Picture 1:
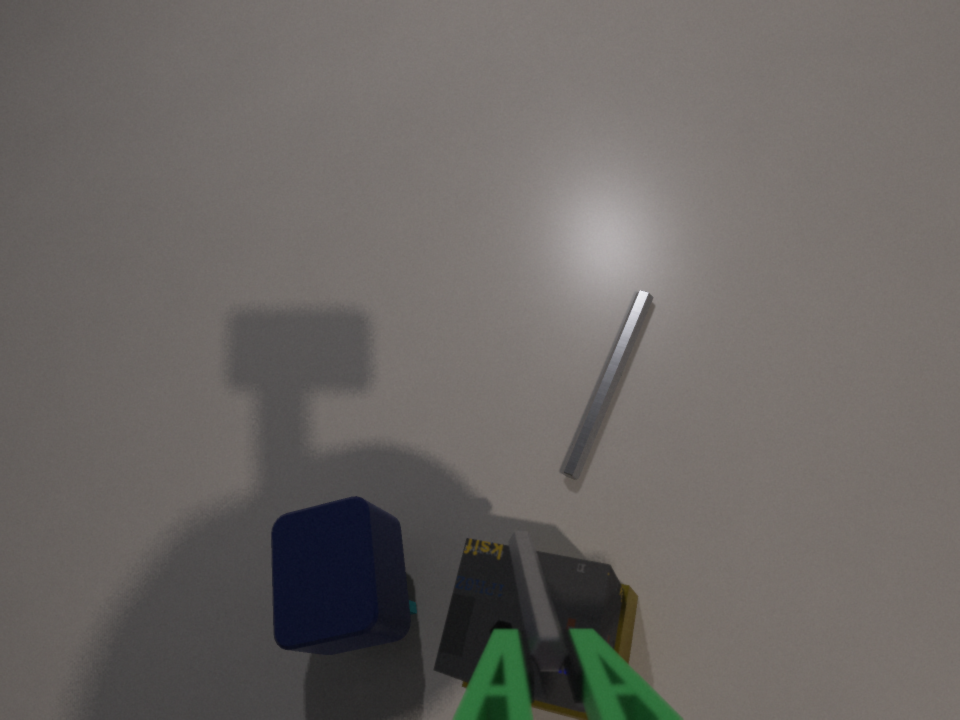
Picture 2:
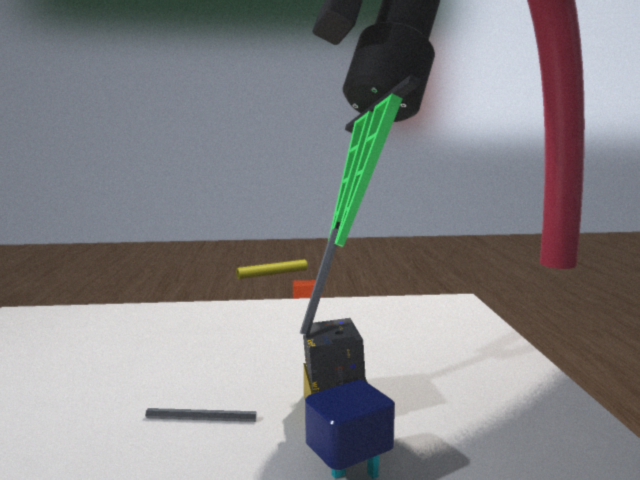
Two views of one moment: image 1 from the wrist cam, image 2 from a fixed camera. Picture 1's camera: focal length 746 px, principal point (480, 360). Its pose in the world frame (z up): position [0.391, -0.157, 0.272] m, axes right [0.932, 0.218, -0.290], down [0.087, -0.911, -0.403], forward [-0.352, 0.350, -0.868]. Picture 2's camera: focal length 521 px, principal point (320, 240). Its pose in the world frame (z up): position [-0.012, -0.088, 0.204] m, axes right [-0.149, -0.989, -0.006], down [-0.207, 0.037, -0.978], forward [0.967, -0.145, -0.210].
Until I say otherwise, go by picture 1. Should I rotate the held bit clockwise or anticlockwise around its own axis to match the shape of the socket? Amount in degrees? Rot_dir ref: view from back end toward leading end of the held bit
10 deg clockwise
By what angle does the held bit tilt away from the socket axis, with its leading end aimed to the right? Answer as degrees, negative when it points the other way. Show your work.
Leading end at (520, 541)
50 mm back along its center line: (535, 599)
If it were straight, that would be at (471, 484)
The difference has a component of 53.4 px to the right
At about 4.3 px/mm, that's 53.4 / 4.3 = 12.4 mm
Its back end leans asin(12.4 / 50) = 14° that way, so its leading end points to the left
So: -14
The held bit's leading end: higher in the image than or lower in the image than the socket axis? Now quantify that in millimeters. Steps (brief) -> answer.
Leading end at (520, 541), socket at (502, 633)
Gap along the axis ≈ 1.9 mm
Pushed straight in, it lands at (522, 543)
Its miss has a component of 89.0 px toward the top of the picture
Scale that way ≈ 3.62 px/mm
Offset = 89.0 / 3.62 = 24.6 mm
So: 24.6 mm higher
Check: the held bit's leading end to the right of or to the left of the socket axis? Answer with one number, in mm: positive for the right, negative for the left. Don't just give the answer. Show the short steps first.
Leading end at (520, 541), socket at (502, 633)
Gap along the axis ≈ 1.9 mm
Pushed straight in, it lands at (522, 543)
Its miss has a component of 21.9 px to the right
Scale that way ≈ 3.45 px/mm
Offset = 21.9 / 3.45 = 6.3 mm
So: 6.3
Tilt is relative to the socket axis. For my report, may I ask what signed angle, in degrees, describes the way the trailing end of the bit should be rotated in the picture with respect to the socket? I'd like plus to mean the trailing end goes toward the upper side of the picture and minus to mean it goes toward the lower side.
+30°
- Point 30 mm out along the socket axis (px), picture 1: (471, 613)
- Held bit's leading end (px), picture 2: (303, 335)
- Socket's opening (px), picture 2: (339, 332)
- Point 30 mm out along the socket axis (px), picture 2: (336, 292)
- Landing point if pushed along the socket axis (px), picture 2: (304, 337)
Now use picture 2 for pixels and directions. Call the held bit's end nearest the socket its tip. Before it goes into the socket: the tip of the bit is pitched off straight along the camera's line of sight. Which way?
Toward the lens
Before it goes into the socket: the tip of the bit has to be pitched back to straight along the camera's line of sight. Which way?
Away from the lens
